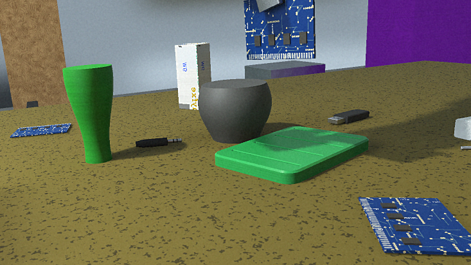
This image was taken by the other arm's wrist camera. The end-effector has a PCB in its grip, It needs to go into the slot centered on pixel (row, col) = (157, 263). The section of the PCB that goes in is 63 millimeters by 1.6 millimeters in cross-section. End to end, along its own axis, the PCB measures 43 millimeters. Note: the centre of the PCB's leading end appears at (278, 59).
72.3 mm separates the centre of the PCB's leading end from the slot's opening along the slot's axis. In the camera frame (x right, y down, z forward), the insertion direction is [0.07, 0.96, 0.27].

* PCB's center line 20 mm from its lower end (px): (277, 30)
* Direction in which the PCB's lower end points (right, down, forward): [0.10, 0.96, 0.24]
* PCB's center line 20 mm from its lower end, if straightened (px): (278, 30)
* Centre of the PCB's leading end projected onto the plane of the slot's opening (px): (279, 156)

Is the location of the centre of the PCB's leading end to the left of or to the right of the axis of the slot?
Right

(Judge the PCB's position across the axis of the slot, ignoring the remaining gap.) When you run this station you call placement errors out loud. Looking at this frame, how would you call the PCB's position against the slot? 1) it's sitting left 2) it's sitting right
2

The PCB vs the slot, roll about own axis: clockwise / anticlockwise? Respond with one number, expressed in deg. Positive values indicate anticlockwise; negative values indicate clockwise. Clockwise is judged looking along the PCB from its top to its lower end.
-6

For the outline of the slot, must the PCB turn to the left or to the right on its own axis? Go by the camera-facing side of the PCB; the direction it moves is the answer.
Right

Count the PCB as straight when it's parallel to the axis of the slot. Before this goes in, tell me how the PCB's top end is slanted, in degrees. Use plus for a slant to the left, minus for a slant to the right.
+2°

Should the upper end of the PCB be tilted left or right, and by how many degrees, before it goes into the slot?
Right, 2 degrees
